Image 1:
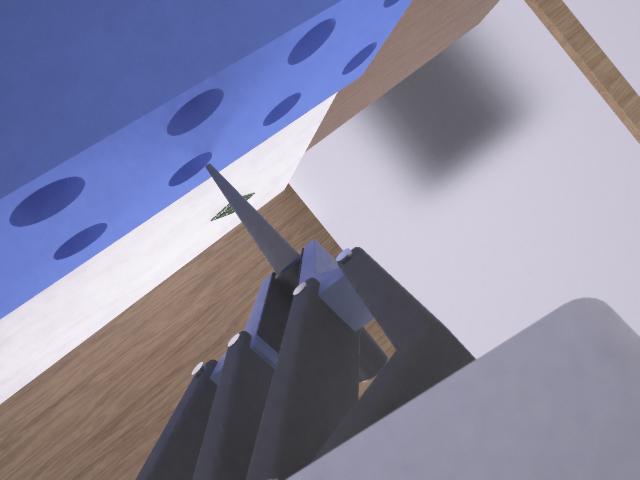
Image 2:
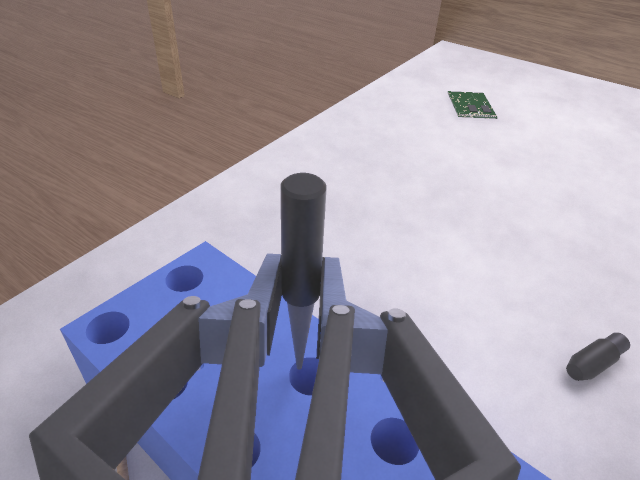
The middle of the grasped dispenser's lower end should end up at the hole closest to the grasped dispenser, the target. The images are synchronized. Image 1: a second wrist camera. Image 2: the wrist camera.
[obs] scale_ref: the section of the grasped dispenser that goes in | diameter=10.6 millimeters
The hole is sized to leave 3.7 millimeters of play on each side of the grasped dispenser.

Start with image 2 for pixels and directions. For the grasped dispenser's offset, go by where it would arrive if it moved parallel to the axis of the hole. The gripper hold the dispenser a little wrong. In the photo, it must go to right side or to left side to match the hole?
Right side

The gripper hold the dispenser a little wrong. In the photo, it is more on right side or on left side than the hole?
Left side

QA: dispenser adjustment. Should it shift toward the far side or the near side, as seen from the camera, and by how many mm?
Near side, 2.1 mm

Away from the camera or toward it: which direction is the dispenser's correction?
Toward the camera.
